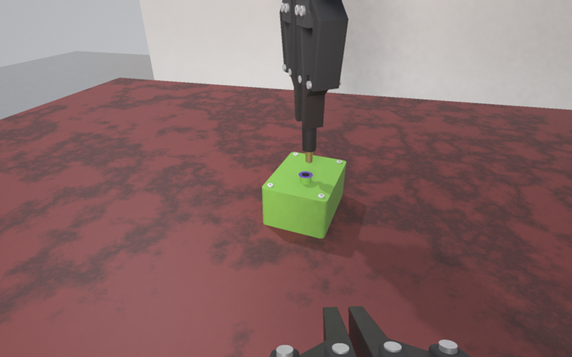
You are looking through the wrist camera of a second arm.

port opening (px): [305, 174]
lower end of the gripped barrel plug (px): [309, 162]
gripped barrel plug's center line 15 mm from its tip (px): [309, 144]
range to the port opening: 25.0 cm
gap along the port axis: 7 mm
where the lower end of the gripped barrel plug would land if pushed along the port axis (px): [308, 170]
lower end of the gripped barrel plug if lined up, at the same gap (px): [306, 166]
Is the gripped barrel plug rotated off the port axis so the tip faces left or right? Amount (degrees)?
2.2° right
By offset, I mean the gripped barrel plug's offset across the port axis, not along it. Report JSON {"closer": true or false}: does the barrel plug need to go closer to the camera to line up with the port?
{"closer": true}
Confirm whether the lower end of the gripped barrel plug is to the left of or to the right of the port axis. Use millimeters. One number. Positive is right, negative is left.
+2
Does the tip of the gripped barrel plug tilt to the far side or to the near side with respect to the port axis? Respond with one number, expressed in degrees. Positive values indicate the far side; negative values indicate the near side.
+0.8
